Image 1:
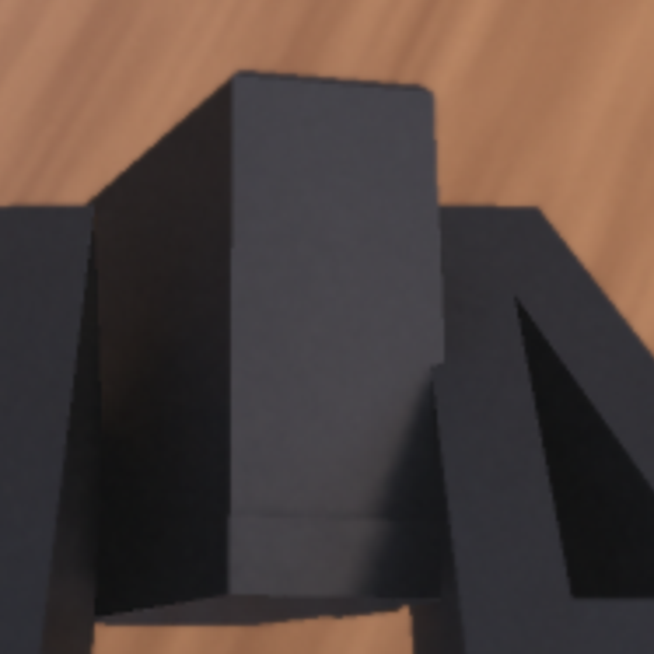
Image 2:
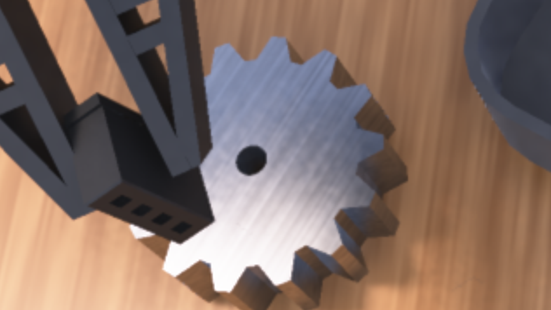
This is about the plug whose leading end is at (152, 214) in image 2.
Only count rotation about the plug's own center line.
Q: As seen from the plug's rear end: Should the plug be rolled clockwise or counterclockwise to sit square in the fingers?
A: counterclockwise

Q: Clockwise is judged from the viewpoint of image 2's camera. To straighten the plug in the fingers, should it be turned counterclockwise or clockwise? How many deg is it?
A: 18 deg clockwise
